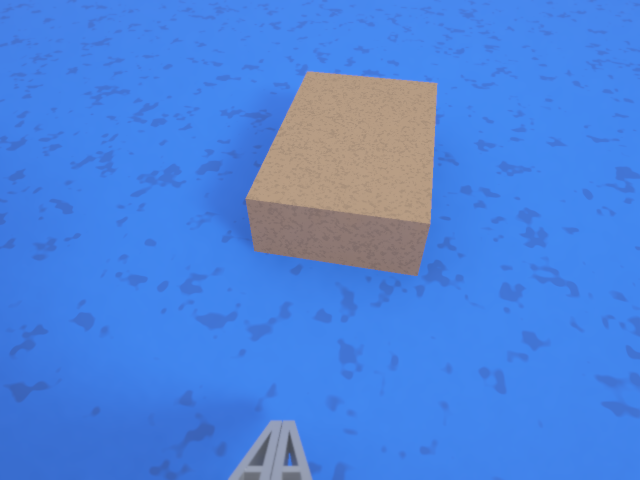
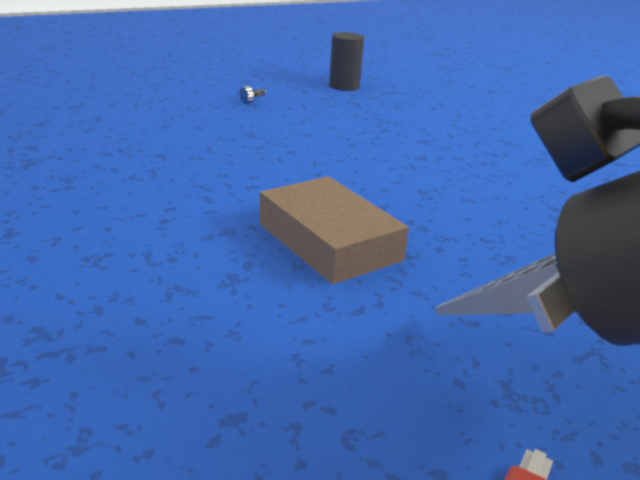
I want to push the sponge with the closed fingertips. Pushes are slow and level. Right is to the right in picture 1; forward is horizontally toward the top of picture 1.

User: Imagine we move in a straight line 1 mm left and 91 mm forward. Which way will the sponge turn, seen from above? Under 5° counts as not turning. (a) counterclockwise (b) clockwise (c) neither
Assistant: b
